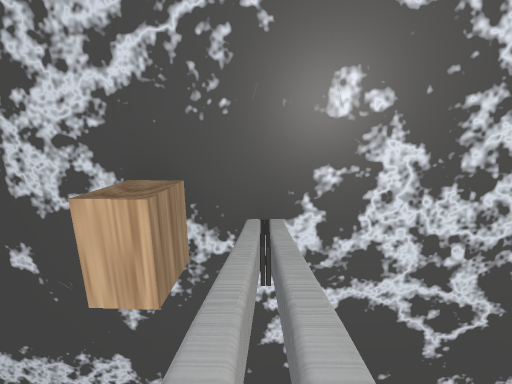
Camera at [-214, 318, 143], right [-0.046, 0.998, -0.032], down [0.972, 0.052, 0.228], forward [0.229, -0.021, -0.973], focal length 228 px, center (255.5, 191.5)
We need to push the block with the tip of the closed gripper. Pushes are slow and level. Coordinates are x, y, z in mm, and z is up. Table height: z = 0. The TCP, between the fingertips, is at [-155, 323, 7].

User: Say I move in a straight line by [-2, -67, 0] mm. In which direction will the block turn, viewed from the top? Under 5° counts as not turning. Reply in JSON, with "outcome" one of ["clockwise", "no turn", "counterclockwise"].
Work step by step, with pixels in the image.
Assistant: The push goes from [265, 234] to [161, 225].
In the image, it goes mostly left.
The center of mass is at [142, 236]. Projected to the push's height, it's at [155, 225].
The push's line passes through the center of mass.
Pushing left, through the center of mass, slides it with almost no turn.
Answer: {"outcome": "no turn"}
